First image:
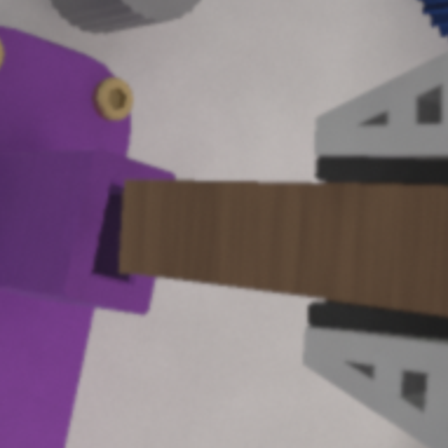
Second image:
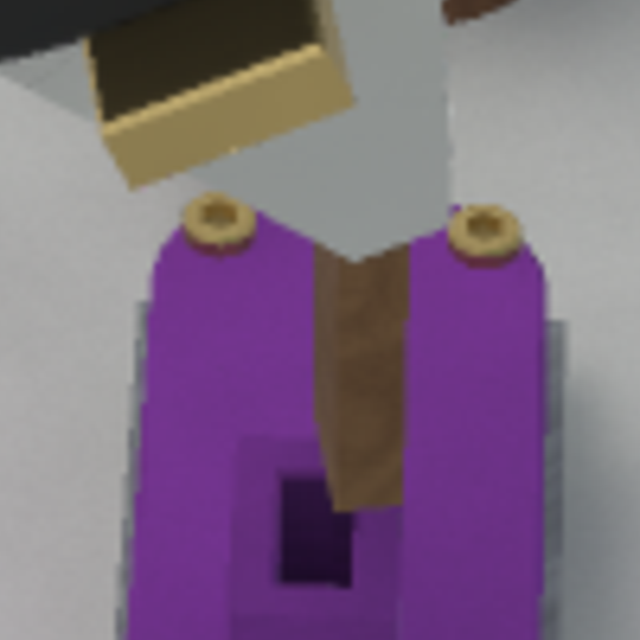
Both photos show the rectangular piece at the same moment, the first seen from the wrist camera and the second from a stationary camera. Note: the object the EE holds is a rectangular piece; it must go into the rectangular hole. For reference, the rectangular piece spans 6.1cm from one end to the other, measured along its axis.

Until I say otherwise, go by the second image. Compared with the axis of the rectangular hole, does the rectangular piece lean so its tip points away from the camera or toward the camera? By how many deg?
1 degree toward
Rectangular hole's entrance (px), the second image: x=316, y=526
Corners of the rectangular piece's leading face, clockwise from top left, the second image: x=312, y=412, x=380, y=406, x=403, y=508, x=334, y=515
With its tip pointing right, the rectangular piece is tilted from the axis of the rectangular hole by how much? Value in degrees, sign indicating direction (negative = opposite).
0
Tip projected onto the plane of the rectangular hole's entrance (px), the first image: x=102, y=225
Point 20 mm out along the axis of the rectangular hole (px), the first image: x=224, y=238
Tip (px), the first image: x=138, y=226
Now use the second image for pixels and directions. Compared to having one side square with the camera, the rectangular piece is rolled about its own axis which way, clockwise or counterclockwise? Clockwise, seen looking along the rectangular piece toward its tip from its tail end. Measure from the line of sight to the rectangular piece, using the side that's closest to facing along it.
Counterclockwise
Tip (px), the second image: x=357, y=460
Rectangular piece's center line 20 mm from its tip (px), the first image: x=249, y=234
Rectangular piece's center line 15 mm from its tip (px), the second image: x=360, y=314
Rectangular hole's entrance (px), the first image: x=122, y=233
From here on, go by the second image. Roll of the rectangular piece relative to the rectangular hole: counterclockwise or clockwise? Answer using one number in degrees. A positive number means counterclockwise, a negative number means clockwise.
11
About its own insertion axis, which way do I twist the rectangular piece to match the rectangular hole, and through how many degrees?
Clockwise, through 11 degrees.
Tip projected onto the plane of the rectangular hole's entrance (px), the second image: x=356, y=531
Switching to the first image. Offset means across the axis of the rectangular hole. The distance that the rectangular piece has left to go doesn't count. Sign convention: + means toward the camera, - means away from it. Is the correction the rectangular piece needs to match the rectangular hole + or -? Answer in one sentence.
The correction is -.
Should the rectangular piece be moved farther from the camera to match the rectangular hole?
Yes
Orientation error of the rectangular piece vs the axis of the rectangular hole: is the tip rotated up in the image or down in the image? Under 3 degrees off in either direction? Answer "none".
none
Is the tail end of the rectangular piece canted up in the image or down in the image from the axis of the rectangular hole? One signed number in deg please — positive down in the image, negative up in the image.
1
